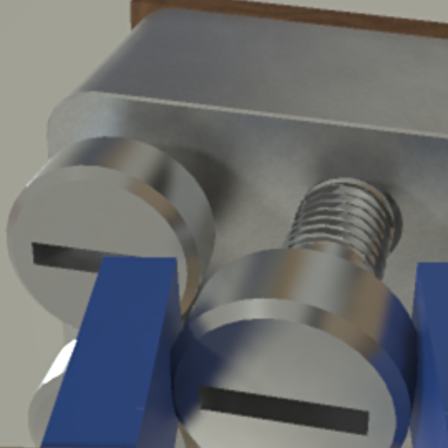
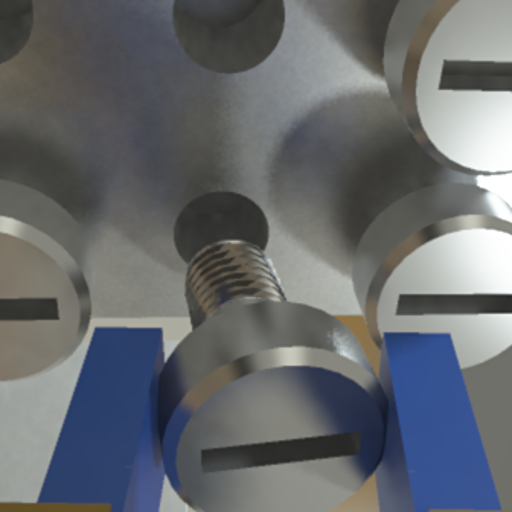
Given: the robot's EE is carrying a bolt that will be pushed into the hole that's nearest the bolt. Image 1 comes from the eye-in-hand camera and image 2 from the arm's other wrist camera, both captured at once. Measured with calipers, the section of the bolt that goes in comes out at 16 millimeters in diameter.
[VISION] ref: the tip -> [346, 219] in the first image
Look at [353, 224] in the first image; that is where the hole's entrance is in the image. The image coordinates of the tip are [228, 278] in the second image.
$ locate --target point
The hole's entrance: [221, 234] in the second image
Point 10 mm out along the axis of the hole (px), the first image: [347, 253]
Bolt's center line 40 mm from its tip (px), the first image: [292, 379]
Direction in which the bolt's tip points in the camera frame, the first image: [0.21, -0.57, 0.80]
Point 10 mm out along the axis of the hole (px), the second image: [226, 264]
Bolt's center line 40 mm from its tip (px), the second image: [273, 424]
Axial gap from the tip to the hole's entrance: 7 mm
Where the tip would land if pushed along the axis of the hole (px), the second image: [225, 257]
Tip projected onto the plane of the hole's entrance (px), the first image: [350, 199]
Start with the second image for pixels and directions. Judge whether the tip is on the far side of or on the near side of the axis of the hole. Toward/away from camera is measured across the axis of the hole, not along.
Far side
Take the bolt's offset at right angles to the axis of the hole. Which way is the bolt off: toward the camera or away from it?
Away from the camera, 5 mm.
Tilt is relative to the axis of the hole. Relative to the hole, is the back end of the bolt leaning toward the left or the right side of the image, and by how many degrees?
Toward the right side, 4 degrees
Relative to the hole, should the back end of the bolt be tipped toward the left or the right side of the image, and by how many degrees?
Toward the left side, 4 degrees
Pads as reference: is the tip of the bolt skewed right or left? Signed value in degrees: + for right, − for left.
-12
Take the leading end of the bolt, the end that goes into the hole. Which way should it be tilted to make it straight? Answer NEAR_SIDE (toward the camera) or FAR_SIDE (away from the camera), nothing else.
NEAR_SIDE
